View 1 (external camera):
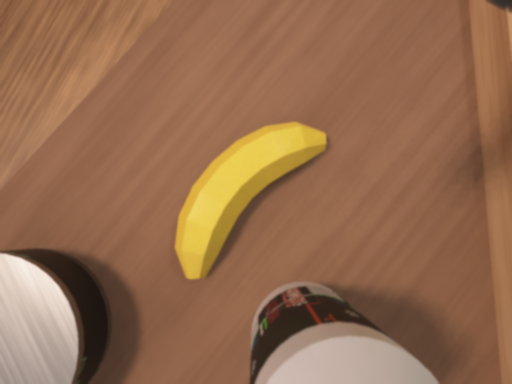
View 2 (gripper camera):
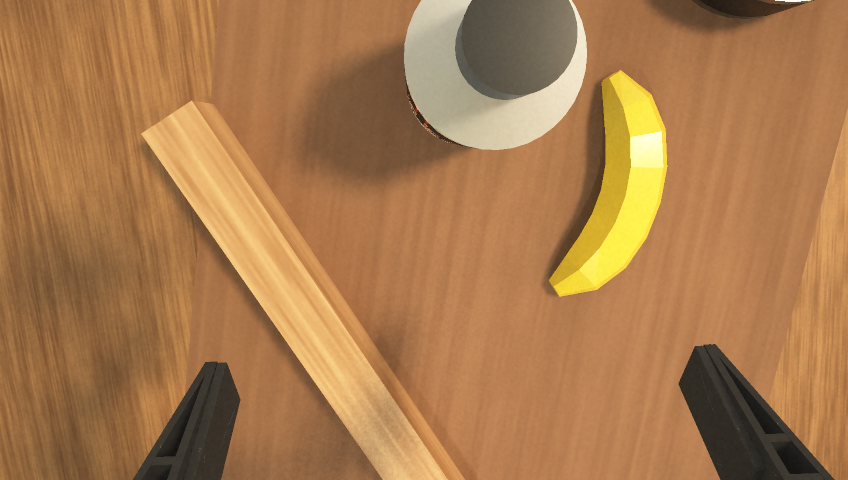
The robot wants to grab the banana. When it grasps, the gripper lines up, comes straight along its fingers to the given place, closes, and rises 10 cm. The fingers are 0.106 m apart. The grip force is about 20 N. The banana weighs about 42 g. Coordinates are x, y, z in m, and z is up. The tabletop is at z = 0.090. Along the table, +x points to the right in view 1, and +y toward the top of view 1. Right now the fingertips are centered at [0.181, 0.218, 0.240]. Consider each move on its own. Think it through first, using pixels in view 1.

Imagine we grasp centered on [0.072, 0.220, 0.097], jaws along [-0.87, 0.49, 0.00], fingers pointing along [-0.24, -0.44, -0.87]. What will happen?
Open fingertips: [115, 172] and [285, 269]
Their height above the table: 0.007 m
Way in: clear.
The fingers overlap it by 0.025 m from their tips.
Width at the pads: 0.028 m
Once gripped, the pads press on it head-on.
Weight: about 42 g
Center of mass: [239, 185]
The pads can hold that.
Answer: It's held firmly, and lifts cleanly.

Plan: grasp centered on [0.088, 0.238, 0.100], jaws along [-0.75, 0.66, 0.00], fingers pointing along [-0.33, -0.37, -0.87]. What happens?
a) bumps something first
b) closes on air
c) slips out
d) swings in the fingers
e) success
Open fingertips: [155, 120] and [303, 251]
Their height above the table: 0.010 m
Way in: clear.
The fingers overlap it by 0.021 m from their tips.
Width at the pads: 0.028 m
Once gripped, the pads press on it head-on.
Weight: about 42 g
Center of mass: [239, 185]
The pads can hold that.
Answer: e

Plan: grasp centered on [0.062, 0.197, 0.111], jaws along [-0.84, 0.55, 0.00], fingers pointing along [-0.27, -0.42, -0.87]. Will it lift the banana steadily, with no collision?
Open fingertips: [85, 206] and [264, 327]
Their height above the table: 0.021 m
Way in: a finger hits the bottle at [323, 321].
Answer: No
